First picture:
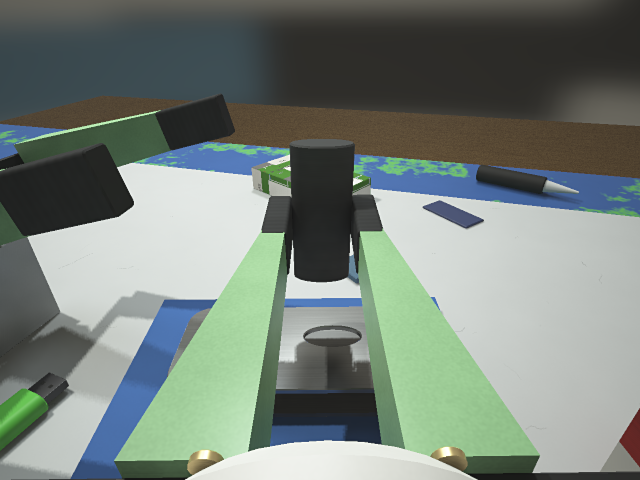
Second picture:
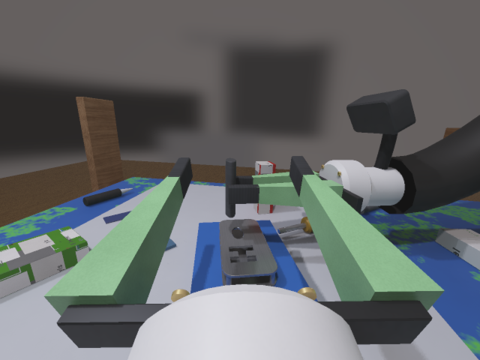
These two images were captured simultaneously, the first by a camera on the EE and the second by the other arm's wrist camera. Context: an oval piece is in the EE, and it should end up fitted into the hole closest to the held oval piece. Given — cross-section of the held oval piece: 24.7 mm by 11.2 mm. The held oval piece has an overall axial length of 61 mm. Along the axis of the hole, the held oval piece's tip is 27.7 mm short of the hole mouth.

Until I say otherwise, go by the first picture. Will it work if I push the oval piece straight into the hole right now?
Not yet. Move the oval piece 5.1 mm right and 9.4 mm toward the camera. Then push it straight in.
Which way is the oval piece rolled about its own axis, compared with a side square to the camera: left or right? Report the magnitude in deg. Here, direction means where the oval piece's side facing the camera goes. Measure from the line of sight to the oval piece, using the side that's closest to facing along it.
right, 1°
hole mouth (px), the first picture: (332, 335)
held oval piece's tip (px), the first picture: (321, 275)
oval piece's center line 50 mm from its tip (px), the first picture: (322, 171)
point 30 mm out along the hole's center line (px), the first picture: (333, 284)
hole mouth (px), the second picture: (237, 232)
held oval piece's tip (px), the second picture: (230, 213)
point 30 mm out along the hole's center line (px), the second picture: (238, 209)
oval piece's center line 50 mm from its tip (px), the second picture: (230, 170)
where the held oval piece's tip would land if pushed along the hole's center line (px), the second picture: (230, 235)
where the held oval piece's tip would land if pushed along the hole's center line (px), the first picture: (321, 321)
